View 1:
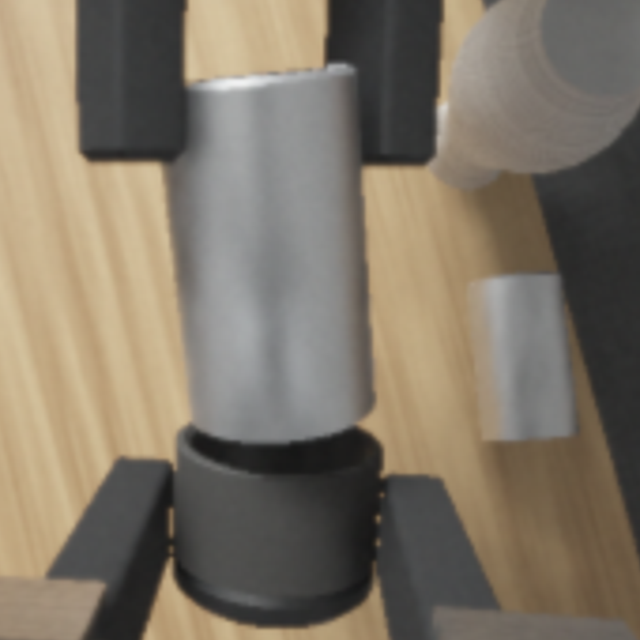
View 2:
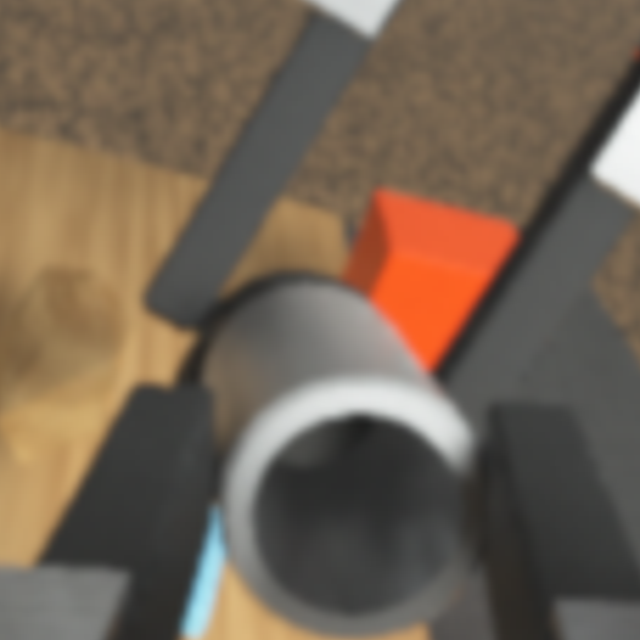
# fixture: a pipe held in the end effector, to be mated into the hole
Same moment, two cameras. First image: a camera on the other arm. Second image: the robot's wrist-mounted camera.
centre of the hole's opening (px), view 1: [279, 439]
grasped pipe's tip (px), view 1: [282, 405]
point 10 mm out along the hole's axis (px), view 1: [282, 380]
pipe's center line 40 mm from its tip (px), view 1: [259, 142]
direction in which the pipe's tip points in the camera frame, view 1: [0.10, 0.95, 0.28]
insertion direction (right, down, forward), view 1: [-0.04, 0.97, 0.23]
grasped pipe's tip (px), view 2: [307, 387]
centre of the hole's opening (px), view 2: [285, 414]
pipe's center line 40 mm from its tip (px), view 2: [345, 484]
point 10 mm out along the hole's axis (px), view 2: [281, 434]
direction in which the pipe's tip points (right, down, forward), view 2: [-0.07, -0.13, 0.99]
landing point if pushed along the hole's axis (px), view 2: [309, 373]
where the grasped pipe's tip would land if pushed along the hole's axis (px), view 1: [279, 454]

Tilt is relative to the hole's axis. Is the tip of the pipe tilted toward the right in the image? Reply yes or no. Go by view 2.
no

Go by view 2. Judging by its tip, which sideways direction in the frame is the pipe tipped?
Left

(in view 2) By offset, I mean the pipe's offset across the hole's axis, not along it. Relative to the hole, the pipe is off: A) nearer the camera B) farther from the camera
A

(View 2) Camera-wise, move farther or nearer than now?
Farther
